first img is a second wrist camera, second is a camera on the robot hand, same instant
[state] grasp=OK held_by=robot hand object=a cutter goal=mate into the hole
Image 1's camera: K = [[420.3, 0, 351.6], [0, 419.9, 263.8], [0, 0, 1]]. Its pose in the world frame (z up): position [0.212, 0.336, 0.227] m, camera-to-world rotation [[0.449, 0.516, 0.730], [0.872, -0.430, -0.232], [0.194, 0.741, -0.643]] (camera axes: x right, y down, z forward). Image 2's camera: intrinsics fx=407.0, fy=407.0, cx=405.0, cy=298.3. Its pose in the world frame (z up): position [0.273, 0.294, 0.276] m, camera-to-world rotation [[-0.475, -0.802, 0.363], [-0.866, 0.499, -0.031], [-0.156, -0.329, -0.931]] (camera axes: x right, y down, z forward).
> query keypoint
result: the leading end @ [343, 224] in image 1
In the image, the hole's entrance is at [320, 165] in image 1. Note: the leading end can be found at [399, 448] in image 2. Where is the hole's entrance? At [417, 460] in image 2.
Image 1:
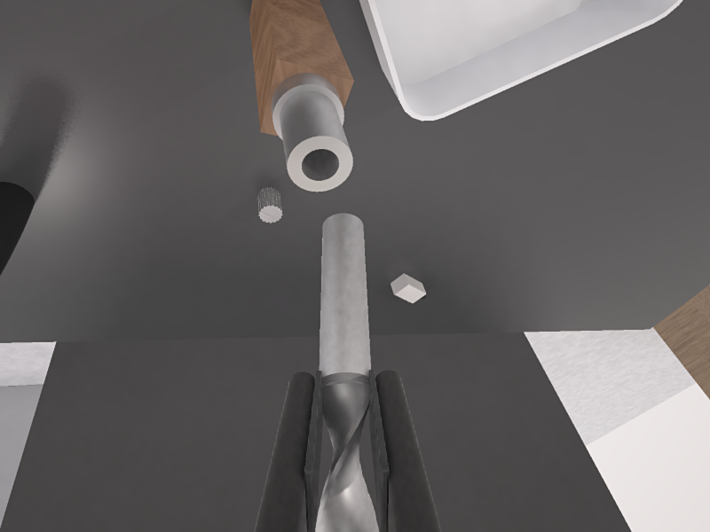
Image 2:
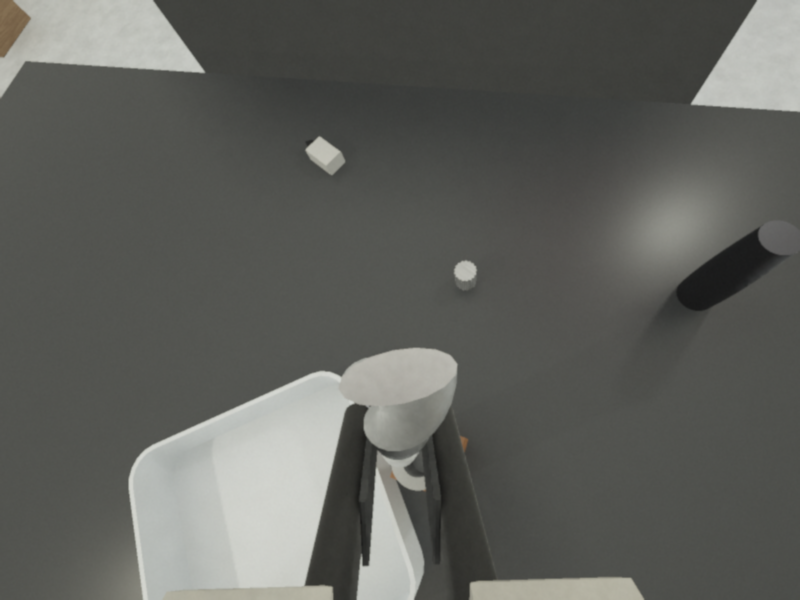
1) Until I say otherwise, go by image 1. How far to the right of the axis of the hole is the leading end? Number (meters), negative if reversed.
0.0018
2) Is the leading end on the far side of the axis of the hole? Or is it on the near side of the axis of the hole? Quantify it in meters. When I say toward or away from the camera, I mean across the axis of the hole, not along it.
Far side, 0.0044 m
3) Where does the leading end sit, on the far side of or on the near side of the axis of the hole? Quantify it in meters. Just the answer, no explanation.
Far side, 0.0044 m
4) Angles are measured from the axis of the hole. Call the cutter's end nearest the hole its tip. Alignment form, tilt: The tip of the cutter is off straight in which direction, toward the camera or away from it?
The tip is off straight by 3° toward the camera.
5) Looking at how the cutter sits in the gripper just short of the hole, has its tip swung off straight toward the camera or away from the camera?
Its tip has swung 3° toward the camera.
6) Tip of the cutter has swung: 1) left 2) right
2
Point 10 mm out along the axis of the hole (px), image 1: [326, 188]
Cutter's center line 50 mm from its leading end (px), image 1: [346, 433]
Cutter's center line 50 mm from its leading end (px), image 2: [399, 430]
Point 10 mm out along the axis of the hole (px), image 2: [413, 462]
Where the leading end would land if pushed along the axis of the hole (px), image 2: [409, 447]
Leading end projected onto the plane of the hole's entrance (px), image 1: [330, 176]
